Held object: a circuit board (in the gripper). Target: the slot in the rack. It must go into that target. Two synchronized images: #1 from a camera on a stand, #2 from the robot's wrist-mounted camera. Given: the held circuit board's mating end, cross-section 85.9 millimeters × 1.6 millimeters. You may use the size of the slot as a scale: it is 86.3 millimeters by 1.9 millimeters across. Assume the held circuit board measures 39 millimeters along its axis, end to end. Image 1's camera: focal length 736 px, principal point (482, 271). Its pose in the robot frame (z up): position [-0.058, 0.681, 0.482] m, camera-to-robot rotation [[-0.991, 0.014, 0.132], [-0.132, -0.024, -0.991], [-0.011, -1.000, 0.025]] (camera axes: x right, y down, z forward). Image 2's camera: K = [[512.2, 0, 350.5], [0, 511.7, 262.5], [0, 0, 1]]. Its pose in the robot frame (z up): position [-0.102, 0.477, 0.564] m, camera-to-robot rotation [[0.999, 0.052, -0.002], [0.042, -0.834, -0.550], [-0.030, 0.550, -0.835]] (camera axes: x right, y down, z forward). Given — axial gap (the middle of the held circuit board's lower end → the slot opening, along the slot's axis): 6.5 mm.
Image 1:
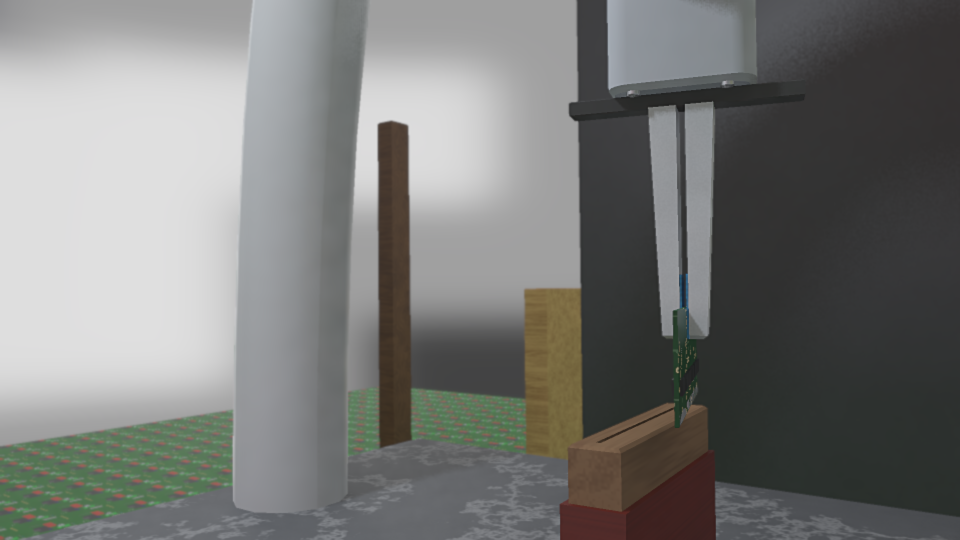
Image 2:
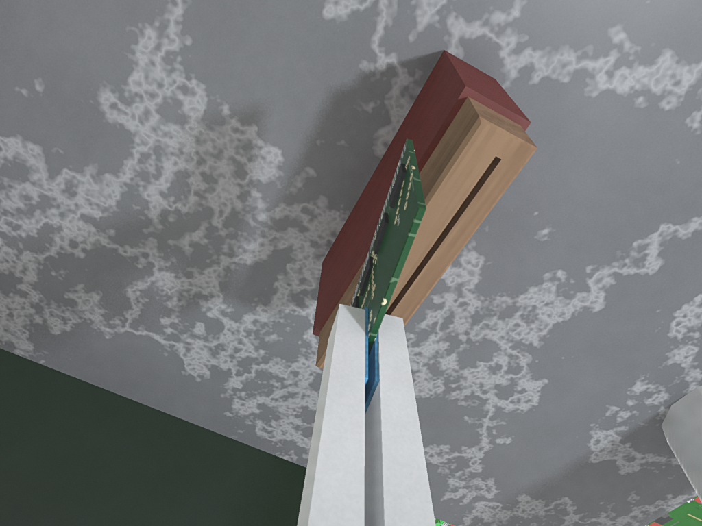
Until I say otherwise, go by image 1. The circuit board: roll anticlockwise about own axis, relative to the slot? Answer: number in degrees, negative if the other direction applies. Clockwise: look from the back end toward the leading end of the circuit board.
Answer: 12
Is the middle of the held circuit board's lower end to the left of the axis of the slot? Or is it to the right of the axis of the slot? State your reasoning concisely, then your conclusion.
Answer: Leading end at (687, 407), slot at (641, 422)
Gap along the axis ≈ 6.5 mm
Pushed straight in, it lands at (687, 425)
Its miss has a component of 46.1 px to the right
Scale that way ≈ 2.66 px/mm
Offset = 46.1 / 2.66 = 17.3 mm
Answer: right
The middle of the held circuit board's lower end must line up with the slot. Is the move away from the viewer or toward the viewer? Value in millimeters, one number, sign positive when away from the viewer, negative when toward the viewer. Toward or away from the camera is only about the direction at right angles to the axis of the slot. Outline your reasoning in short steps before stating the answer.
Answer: Image 1: leading end at (687, 407), slot at (641, 422)
Image 2: leading end at (364, 271), slot at (417, 272)
Let g be the gap along the axis, d the offset away from image 1's camera, and s the offset to the right in image 1
s ≈ 17.3 mm
In image 1 it looks 6.0 mm out along the axis: 0.98 g + 0.17 d - 0.01 s = 6.0
In image 2 it looks -2.3 mm out along the axis: 0.57 g + 0.78 d - 0.27 s = -2.3
Solving: g = 6.6 mm, d = -1.8 mm
Answer: 1.8
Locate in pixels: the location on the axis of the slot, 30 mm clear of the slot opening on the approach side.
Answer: (640, 345)
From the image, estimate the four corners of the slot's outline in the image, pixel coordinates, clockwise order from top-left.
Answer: (597, 441), (672, 407), (676, 408), (602, 442)
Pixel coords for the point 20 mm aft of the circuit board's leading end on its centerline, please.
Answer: (686, 355)
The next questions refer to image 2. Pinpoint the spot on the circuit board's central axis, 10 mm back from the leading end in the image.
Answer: (363, 291)
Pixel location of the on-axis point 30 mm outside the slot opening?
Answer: (426, 335)
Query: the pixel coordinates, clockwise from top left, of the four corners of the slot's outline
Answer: (492, 161), (497, 164), (360, 357), (355, 355)
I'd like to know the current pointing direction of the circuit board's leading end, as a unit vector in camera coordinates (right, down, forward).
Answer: [0.03, -0.55, 0.83]
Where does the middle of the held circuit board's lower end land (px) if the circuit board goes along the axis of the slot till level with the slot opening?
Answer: (364, 259)
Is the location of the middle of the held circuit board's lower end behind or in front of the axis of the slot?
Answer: in front
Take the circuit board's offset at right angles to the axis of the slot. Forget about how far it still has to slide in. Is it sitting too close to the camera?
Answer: Yes
